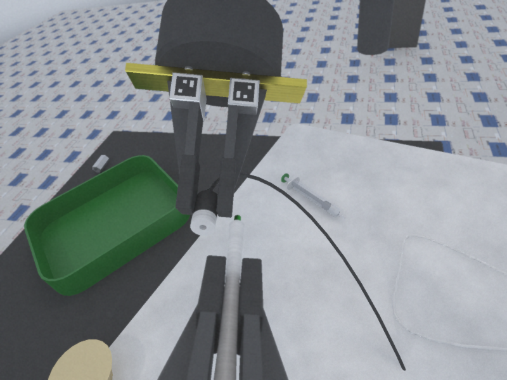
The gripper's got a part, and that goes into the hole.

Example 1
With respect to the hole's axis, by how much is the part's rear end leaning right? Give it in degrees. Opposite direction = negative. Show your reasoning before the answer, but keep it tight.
Tip at [237, 217]
50 mm back along its center line: [230, 305]
If it were straight, that would be at [230, 305]
The difference has a component of 0.2 px left
At about 2.45 px/mm, that's 0.2 / 2.45 = 0.1 mm
Its rear end leans asin(0.1 / 50) = 0° that way
Final answer: 0
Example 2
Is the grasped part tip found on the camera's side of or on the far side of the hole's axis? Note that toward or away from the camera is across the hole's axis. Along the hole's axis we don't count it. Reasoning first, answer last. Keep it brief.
Tip at [237, 217], hole at [202, 227]
Gap along the axis ≈ 1.4 mm
Pushed straight in, it lands at [237, 215]
Its miss has a component of 16.3 px towards the camera
Scale that way ≈ 1.27 px/mm
Offset = 16.3 / 1.27 = 12.8 mm
Final answer: camera's side
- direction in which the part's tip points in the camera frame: [0.02, -0.65, 0.76]
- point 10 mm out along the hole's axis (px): [200, 241]
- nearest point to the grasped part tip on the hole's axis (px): [202, 229]
